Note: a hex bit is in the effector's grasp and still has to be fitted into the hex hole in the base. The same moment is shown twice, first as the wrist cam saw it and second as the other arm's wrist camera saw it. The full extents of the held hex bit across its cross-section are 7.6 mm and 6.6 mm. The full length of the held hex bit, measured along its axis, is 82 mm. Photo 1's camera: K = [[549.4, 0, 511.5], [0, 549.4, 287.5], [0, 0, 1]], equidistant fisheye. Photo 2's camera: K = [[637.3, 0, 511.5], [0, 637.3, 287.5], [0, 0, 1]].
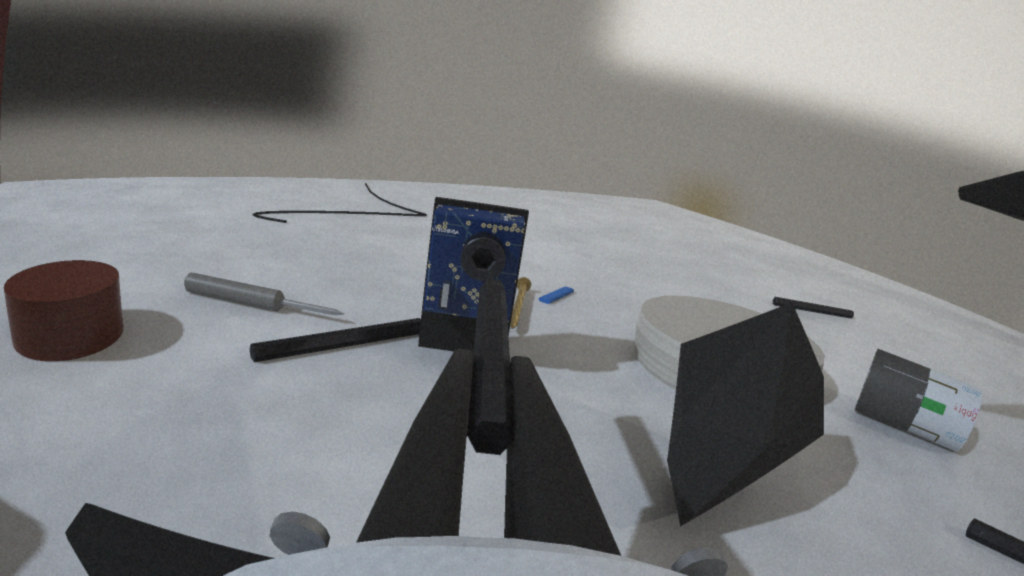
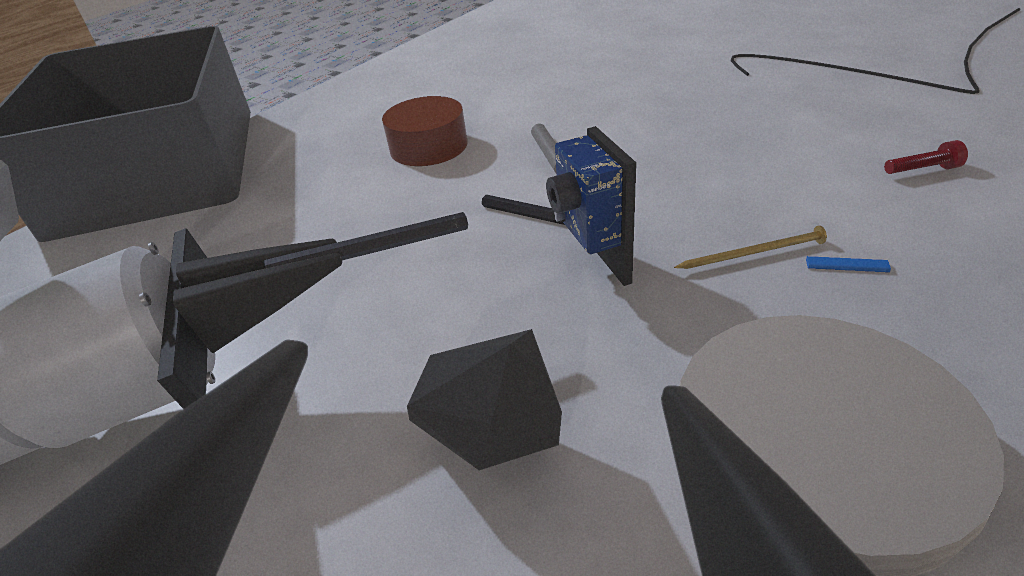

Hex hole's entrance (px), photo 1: (483, 259)
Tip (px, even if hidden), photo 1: (492, 289)
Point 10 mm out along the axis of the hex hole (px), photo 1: (482, 267)
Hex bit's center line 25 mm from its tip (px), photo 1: (492, 316)
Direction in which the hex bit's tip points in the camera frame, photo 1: [-0.03, -0.27, 0.96]
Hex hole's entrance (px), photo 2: (552, 196)
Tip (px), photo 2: (466, 220)
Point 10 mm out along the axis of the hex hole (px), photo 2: (531, 201)
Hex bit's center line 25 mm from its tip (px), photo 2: (408, 234)
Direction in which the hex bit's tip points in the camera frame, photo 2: [0.94, -0.26, 0.23]
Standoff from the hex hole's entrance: 41 mm
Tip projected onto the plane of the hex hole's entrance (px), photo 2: (555, 195)
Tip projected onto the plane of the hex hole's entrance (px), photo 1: (493, 255)

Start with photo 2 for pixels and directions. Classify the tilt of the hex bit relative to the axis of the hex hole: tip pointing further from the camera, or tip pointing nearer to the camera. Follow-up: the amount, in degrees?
1 degree further

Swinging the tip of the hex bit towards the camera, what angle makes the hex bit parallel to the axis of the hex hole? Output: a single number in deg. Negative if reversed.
1

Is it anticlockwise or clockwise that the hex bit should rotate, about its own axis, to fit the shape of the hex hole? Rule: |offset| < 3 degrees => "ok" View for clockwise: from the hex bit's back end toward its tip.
ok

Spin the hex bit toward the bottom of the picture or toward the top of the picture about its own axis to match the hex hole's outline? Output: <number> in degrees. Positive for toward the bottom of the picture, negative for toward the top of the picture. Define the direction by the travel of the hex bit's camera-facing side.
1

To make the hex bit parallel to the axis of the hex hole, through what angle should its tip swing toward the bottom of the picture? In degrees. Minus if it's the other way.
-2

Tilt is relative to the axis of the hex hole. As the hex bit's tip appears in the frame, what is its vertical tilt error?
Tip tilted down

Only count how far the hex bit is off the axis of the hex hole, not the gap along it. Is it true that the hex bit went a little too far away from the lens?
No

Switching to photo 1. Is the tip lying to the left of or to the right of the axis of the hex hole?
Right

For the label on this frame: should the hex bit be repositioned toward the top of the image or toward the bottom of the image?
Bottom

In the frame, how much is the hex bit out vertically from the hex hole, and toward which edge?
2 mm, toward the top edge
